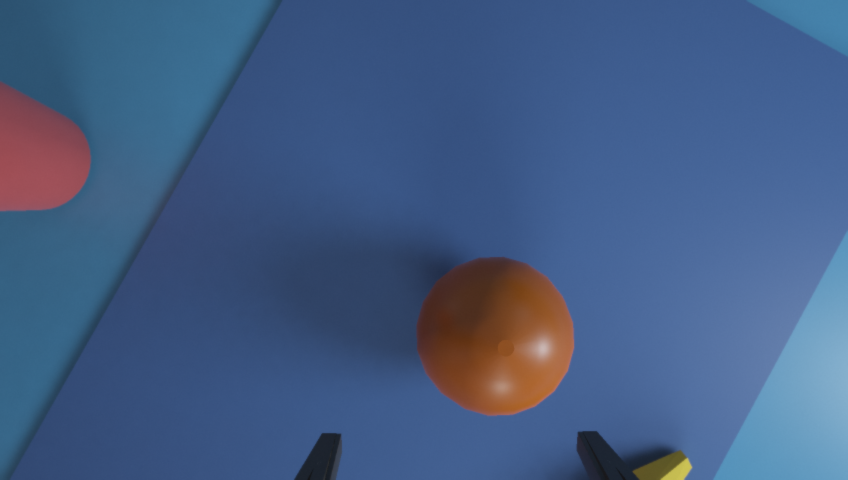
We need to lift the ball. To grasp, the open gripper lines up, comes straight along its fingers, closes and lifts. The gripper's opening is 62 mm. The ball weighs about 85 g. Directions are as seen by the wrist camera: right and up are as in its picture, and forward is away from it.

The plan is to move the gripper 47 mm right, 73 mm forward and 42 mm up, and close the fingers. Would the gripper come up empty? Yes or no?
Yes

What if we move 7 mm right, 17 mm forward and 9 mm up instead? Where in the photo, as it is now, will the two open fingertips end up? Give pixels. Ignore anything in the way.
(375, 388) and (585, 387)

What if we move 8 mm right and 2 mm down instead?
(370, 448) and (605, 446)

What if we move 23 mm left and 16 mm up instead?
(254, 383) and (489, 381)
